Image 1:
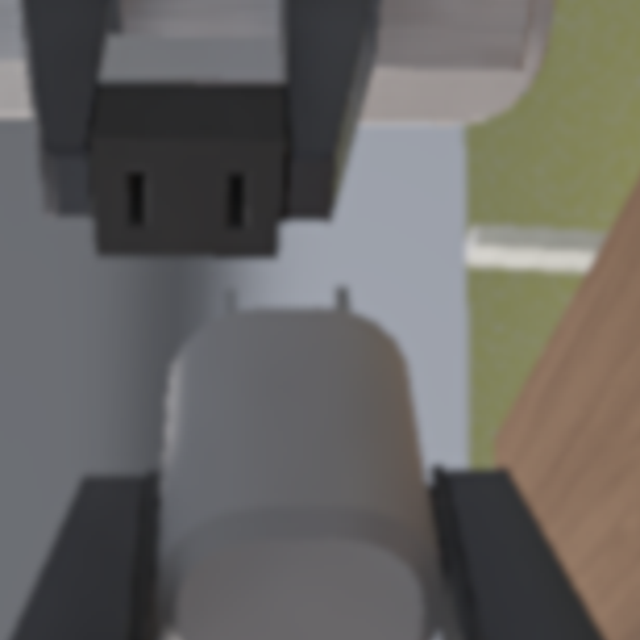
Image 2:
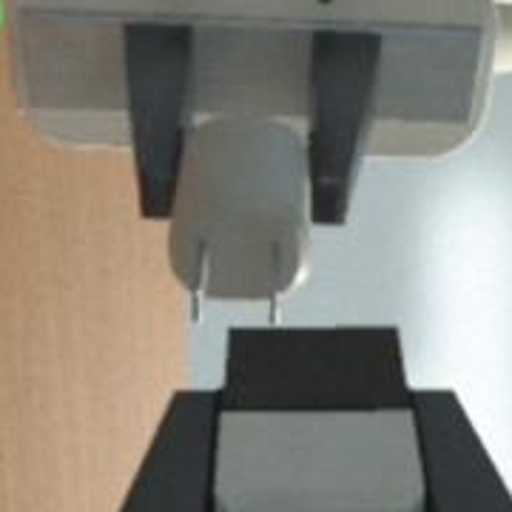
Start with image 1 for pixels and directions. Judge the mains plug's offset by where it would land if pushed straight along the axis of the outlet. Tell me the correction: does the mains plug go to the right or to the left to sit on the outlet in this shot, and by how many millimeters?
To the left, 12 millimeters

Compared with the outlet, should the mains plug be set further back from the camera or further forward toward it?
Further forward

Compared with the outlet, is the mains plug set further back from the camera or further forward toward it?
Further back

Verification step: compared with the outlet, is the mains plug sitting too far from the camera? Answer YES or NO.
YES
